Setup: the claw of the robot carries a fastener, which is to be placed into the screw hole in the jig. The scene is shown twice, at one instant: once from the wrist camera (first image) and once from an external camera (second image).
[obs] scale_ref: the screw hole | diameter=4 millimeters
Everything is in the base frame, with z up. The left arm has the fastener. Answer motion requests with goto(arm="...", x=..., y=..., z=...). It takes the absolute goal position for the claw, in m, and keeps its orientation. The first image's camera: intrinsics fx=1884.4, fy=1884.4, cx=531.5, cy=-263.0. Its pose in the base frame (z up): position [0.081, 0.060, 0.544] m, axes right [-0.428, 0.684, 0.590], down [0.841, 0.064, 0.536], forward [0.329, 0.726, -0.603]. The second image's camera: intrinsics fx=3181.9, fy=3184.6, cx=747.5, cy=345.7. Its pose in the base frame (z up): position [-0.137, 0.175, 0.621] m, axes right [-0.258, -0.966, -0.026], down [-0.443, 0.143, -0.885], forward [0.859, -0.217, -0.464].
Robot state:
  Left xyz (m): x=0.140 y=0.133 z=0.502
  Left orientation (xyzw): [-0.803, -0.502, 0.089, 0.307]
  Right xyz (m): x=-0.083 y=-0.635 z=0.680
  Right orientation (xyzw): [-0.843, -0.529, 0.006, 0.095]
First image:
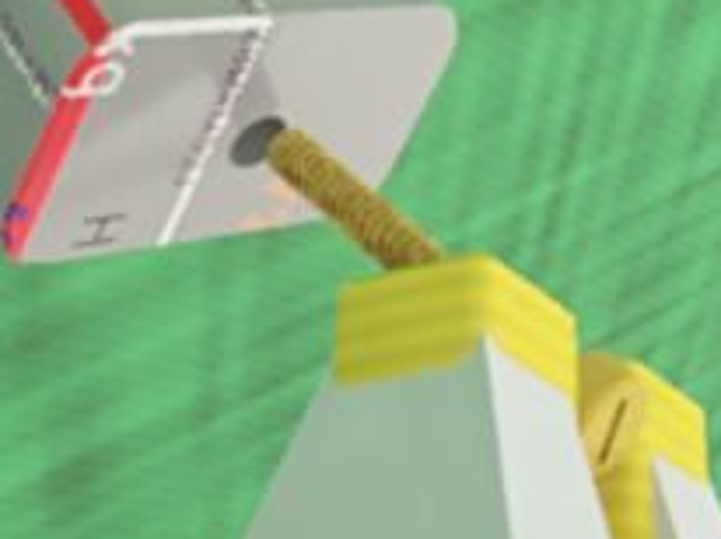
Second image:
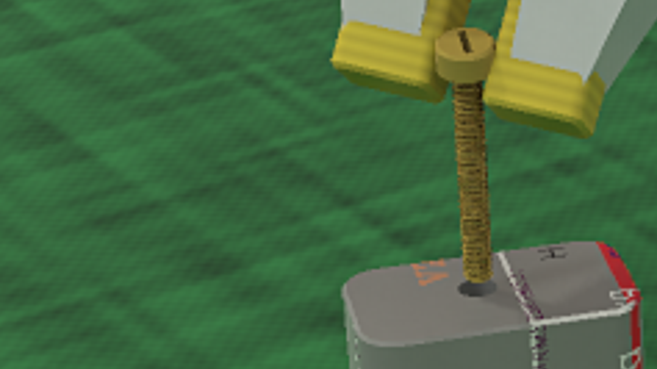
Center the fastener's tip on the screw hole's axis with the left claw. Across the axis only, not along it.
goto(arm="left", x=0.141, y=0.133, z=0.502)

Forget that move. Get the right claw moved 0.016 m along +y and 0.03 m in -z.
goto(arm="right", x=-0.083, y=-0.619, z=0.650)
